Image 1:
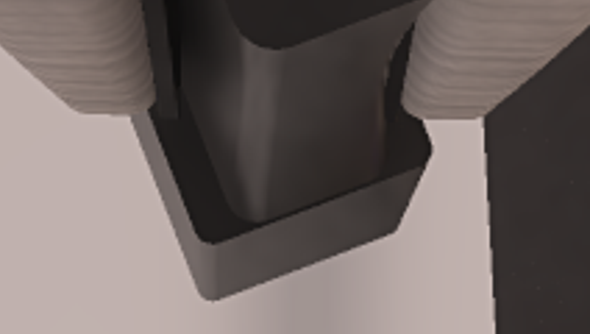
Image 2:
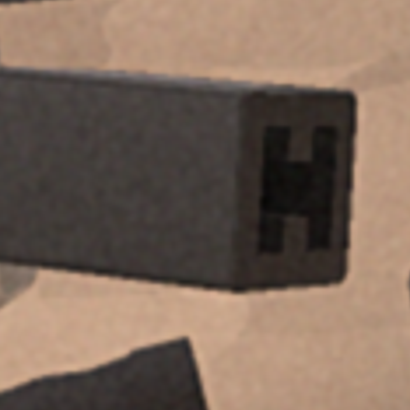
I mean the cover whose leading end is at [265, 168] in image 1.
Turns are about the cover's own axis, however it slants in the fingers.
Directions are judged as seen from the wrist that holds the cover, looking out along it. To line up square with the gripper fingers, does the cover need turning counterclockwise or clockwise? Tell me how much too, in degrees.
clockwise, 22°

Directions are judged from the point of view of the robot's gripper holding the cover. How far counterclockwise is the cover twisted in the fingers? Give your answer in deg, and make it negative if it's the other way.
22
